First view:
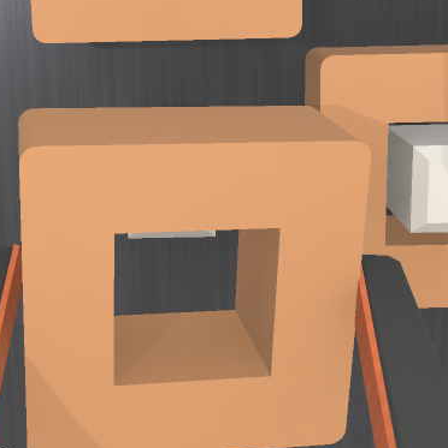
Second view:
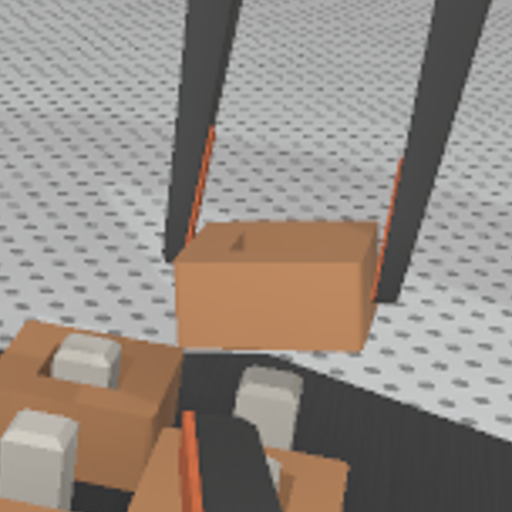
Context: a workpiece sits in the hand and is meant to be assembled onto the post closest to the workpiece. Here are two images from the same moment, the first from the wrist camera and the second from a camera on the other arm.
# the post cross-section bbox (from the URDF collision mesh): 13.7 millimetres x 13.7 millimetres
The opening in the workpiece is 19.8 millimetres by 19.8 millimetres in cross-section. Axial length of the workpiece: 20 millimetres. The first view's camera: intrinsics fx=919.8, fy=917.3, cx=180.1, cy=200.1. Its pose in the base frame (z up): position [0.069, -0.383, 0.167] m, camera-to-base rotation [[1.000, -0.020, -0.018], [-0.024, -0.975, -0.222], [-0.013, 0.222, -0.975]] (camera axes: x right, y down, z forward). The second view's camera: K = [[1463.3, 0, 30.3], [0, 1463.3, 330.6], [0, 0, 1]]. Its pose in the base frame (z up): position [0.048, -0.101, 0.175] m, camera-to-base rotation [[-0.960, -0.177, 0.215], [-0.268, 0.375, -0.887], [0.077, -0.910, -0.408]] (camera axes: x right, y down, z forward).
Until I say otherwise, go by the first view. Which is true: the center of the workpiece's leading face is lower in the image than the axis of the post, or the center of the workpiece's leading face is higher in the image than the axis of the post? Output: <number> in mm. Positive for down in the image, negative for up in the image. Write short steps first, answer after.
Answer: Leading end at (169, 249), post at (170, 197)
Gap along the axis ≈ 11.6 mm
Pushed straight on, it lands at (171, 228)
Its miss has a component of 30.9 px down in the image
Scale that way ≈ 6.35 px/mm
Offset = 30.9 / 6.35 = 4.9 mm
Final answer: 4.9

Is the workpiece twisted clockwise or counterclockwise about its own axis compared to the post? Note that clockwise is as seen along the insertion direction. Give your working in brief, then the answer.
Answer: Across its leading end, its midline runs from (22, 254) to (309, 243)
Matched to the post, that would run from (22, 260) to (309, 238)
So it's rolled about 2° clockwise
Final answer: Clockwise

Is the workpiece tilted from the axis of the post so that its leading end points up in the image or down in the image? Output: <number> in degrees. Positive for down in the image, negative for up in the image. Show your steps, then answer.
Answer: Leading end at (169, 249)
20 mm back along its center line: (195, 307)
If it were straight, that would be at (165, 294)
The difference has a component of 14.4 px down in the image
At about 7.88 px/mm, that's 14.4 / 7.88 = 1.8 mm
Its back end leans asin(1.8 / 20) = 5° that way, so its leading end points up in the image
Final answer: -5

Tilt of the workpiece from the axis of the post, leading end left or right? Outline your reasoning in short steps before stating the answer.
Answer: Leading end at (169, 249)
20 mm back along its center line: (195, 307)
If it were straight, that would be at (165, 294)
The difference has a component of 30.5 px right
At about 8.31 px/mm, that's 30.5 / 8.31 = 3.7 mm
Its back end leans asin(3.7 / 20) = 11° that way, so its leading end points left
Final answer: Left
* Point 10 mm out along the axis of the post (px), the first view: (168, 213)
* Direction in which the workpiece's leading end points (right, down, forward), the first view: [-0.17, -0.31, 0.94]
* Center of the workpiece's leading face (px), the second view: (281, 324)
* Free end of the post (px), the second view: (271, 377)
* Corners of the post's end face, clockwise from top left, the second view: (253, 365), (295, 373), (290, 390), (248, 382)
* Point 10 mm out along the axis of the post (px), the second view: (278, 338)
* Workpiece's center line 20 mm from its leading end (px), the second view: (279, 240)
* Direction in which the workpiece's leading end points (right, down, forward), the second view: [0.07, 0.96, 0.28]
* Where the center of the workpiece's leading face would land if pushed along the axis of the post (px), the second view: (274, 369)

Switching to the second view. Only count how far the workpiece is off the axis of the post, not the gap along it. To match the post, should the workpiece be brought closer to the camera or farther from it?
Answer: Closer

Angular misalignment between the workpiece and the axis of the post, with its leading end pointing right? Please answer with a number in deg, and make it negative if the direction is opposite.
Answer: 10

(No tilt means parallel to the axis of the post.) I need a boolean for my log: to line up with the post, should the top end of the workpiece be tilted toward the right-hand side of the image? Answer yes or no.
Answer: yes

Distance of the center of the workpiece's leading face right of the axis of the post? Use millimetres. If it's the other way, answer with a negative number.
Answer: 0.2
